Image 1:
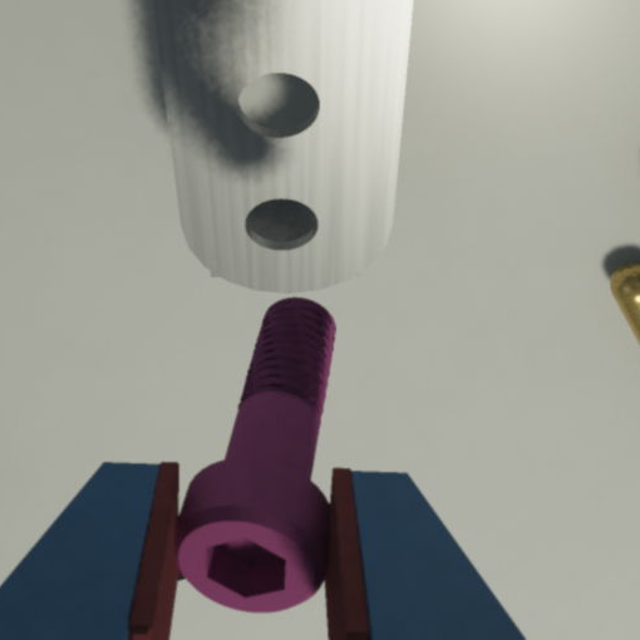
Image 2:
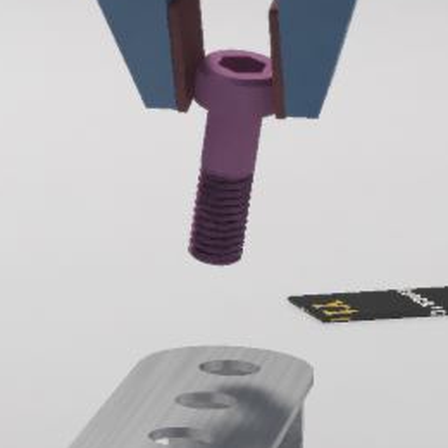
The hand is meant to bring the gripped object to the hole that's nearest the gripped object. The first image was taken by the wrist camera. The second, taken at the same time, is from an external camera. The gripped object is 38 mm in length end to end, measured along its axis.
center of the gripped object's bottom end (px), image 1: [299, 325]
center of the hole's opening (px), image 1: [281, 225]
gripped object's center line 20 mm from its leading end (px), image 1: [274, 436]
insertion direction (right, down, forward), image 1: [0.01, -0.68, 0.73]
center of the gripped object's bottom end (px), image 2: [214, 254]
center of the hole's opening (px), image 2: [229, 367]
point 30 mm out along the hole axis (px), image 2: [232, 209]
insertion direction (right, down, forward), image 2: [0.02, 0.98, 0.19]
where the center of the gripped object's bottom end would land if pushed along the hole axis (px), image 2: [212, 371]
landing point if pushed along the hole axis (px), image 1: [297, 208]

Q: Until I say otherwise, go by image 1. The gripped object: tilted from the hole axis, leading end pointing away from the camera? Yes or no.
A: yes

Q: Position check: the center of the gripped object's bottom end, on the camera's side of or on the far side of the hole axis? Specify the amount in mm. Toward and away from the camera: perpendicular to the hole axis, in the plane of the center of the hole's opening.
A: 3.6 mm to the camera's side

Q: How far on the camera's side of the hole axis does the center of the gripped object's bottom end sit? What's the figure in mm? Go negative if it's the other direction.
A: +3.6

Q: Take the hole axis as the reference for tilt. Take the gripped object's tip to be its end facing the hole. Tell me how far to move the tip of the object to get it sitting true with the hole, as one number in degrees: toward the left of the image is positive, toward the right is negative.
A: 9°

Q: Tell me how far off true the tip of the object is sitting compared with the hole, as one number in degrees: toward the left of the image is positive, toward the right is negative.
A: -9°

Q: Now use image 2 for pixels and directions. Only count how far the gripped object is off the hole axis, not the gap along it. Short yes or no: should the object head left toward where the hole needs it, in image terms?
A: No
